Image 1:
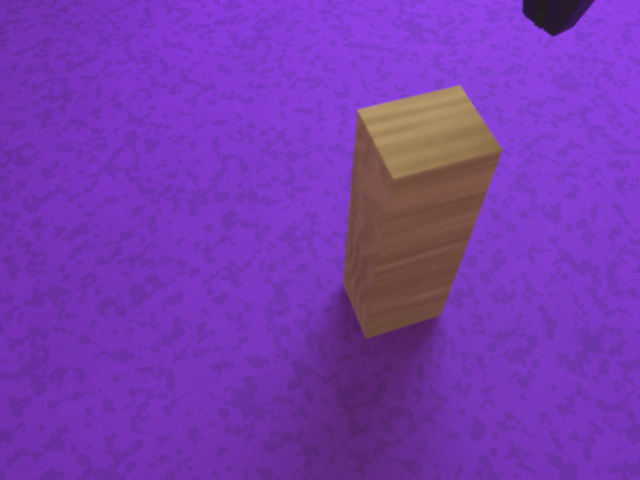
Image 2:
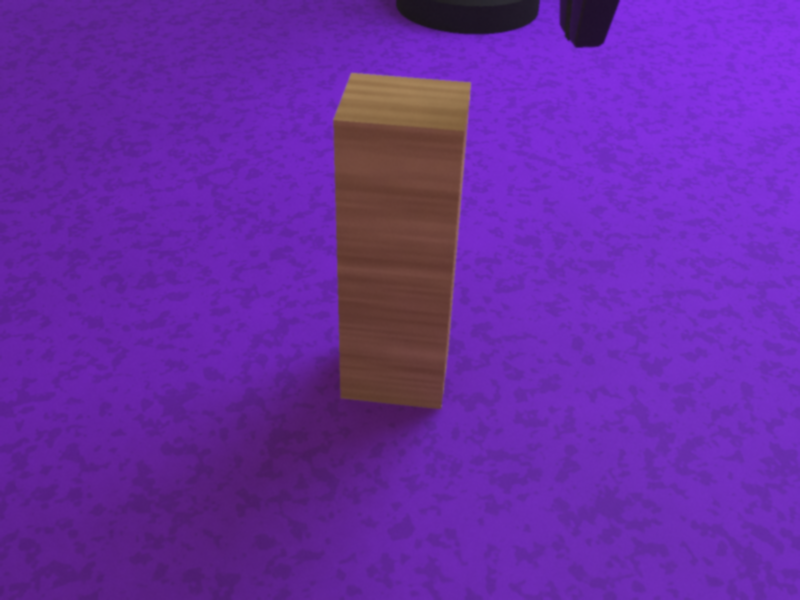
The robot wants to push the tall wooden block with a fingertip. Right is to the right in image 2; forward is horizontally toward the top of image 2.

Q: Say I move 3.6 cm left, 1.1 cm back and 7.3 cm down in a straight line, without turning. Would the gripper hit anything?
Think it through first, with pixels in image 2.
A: Path of the gripper's tip: (580, 38) to (430, 280)
Height above the table: 11.3 cm to 3.9 cm
After 4.9 cm, a finger hits the tall wooden block at (470, 82).
Answer: Yes
